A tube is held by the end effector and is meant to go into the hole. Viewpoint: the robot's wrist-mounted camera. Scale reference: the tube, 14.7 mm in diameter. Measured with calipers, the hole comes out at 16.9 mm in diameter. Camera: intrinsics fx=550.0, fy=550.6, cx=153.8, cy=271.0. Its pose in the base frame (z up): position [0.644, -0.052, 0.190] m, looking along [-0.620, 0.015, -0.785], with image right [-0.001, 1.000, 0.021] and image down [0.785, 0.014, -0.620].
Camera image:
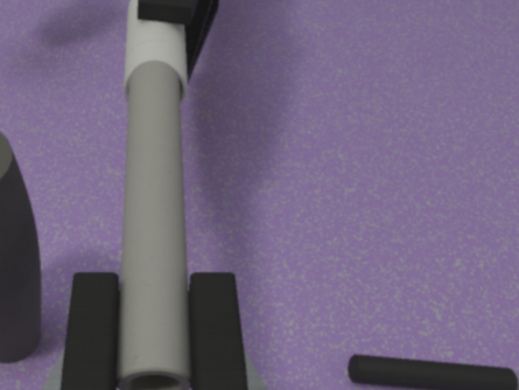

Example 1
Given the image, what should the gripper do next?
Shift the tube 4.2 mm away from the viewer. Then guide it straight in.
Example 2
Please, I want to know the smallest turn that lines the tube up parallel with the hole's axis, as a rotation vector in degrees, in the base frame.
[0, 0, 0]
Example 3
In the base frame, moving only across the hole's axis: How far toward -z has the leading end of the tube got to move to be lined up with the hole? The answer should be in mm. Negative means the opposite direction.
4.2
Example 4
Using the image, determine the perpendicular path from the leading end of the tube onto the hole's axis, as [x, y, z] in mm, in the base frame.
[-0.2, 0.5, -4.2]
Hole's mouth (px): (155, 91)
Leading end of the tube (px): (154, 82)
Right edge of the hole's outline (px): (183, 91)
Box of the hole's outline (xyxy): [127, 66, 183, 114]
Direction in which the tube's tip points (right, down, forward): [0.00, -0.81, 0.58]
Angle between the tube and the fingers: 4 degrees
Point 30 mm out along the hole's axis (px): (155, 160)
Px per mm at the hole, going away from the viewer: 2.8
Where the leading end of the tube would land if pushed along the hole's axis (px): (154, 79)
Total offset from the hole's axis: 4.3 mm
